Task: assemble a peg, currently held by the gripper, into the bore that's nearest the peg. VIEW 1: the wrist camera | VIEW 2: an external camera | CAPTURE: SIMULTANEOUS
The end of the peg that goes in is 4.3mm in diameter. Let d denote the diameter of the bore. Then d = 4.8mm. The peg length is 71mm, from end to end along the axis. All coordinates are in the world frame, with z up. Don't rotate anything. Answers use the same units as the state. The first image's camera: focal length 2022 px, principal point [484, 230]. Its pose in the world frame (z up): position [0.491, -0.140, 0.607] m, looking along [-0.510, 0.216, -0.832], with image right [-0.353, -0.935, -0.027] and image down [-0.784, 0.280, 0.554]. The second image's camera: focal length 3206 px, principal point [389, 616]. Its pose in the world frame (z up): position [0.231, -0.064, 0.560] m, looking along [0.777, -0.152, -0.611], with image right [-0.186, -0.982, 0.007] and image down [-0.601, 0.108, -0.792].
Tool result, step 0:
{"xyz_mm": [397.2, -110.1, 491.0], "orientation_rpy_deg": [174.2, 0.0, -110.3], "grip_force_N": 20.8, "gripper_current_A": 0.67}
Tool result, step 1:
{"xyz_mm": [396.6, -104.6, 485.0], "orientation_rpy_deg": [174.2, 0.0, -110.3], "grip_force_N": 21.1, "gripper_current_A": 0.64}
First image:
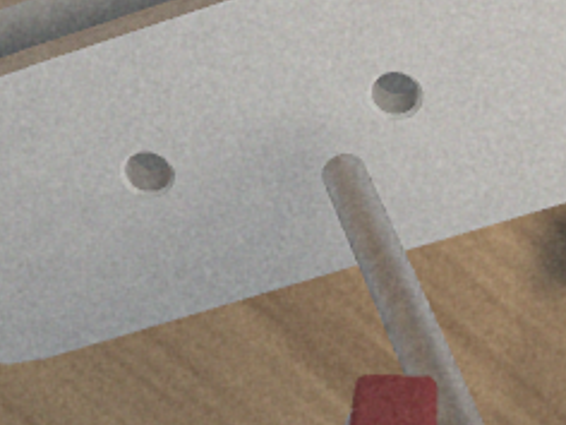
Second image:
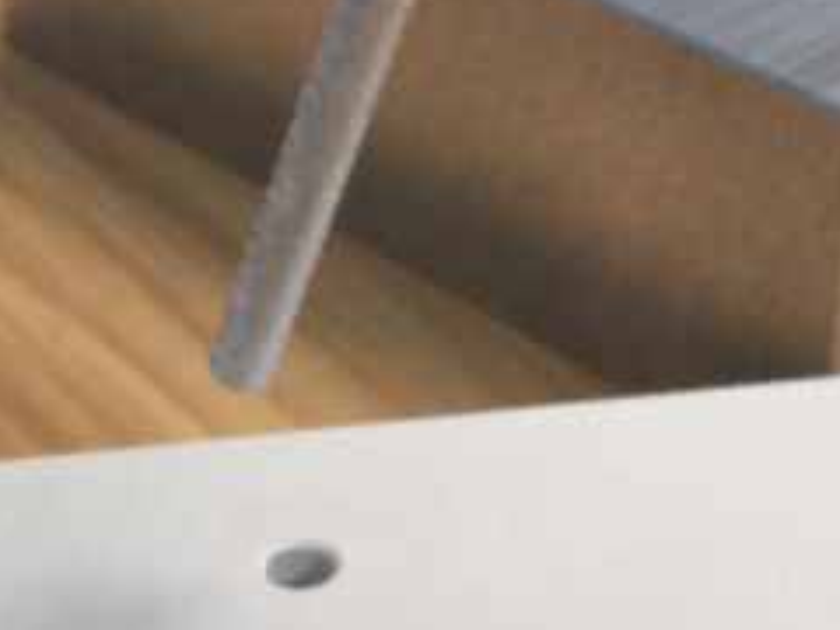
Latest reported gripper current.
0.64 A

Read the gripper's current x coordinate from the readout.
396.6 mm

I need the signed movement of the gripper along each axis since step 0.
[-0.6, 5.5, -6.0]
